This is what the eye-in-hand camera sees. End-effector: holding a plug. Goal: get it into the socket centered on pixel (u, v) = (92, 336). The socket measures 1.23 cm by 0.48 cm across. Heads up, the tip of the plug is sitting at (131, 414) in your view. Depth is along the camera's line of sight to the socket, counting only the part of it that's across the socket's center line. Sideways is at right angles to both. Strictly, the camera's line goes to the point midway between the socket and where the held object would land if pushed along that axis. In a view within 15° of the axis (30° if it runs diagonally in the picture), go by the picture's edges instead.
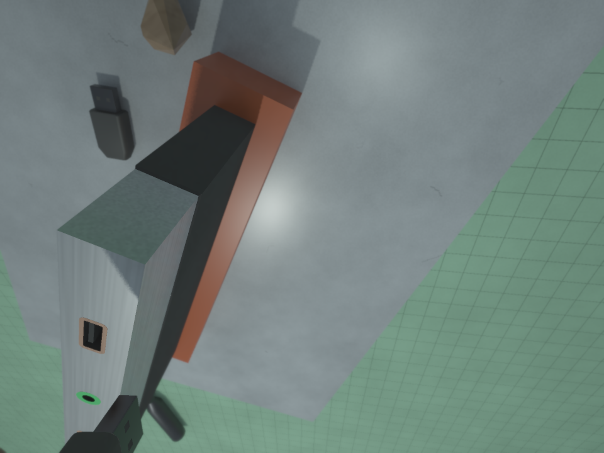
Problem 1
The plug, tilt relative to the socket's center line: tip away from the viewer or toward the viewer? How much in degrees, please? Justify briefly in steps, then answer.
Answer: If it were straight, the plug would be seen about 71° from end-on
It's seen about 51° from end-on
Its back end leans 71 - 51 = 20° toward the viewer, so its tip points away from the viewer
Final answer: away, 20°

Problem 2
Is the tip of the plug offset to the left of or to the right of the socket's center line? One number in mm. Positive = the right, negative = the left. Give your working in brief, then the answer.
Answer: Tip at (131, 414), socket at (92, 336)
Gap along the axis ≈ 12.3 mm
Pushed straight in, it lands at (156, 368)
Its miss has a component of 71.3 px to the right
Scale that way ≈ 3.91 px/mm
Offset = 71.3 / 3.91 = 18.2 mm
Final answer: 18.2

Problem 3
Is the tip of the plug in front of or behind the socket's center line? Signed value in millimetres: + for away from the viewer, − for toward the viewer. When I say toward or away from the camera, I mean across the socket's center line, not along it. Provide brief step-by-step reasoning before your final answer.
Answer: Tip at (131, 414), socket at (92, 336)
Gap along the axis ≈ 12.3 mm
Pushed straight in, it lands at (156, 368)
Its miss has a component of 2.2 px away from the viewer
Scale that way ≈ 1.91 px/mm
Offset = 2.2 / 1.91 = 1.2 mm
Final answer: 1.2

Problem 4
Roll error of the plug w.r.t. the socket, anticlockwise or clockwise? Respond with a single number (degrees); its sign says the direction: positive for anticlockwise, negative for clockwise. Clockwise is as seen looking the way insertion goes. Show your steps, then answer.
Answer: Across its tip, its midline runs from (122, 414) to (140, 414)
Matched to the socket, that would run from (122, 411) to (140, 417)
So it's rolled about 24° anticlockwise
Final answer: 24
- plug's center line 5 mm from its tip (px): (120, 432)
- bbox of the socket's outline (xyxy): [82, 319, 103, 351]
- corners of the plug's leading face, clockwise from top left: (118, 394), (137, 394), (144, 433), (126, 433)
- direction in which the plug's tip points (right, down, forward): [0.01, -0.28, 0.96]
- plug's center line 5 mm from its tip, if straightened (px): (119, 437)
